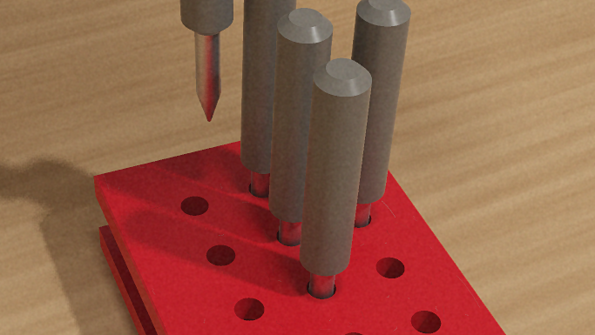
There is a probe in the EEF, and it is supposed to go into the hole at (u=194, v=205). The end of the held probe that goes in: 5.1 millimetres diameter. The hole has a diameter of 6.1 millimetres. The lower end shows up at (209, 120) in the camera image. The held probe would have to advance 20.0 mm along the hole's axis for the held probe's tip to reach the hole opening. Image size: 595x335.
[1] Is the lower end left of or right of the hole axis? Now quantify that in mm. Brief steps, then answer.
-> Lower end at (209, 120), hole at (194, 205)
Gap along the axis ≈ 20.0 mm
Pushed straight in, it lands at (209, 190)
Its miss has a component of 15.0 px right
Scale that way ≈ 4.6 px/mm
Offset = 15.0 / 4.6 = 3.3 mm
=> Right, 3.3 mm

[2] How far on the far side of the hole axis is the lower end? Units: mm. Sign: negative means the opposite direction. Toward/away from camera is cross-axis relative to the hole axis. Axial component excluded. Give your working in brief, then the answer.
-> Lower end at (209, 120), hole at (194, 205)
Gap along the axis ≈ 20.0 mm
Pushed straight in, it lands at (209, 190)
Its miss has a component of 15.1 px away from the camera
Scale that way ≈ 3.16 px/mm
Offset = 15.1 / 3.16 = 4.8 mm
=> 4.8

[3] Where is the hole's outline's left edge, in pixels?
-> (180, 205)

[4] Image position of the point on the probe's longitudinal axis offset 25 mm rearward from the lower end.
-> (207, 20)

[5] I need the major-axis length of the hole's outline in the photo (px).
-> 28 px

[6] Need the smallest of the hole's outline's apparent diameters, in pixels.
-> 19 px

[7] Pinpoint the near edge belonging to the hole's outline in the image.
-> (194, 215)

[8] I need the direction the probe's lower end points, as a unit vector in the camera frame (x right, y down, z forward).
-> [-0.05, 0.70, 0.71]
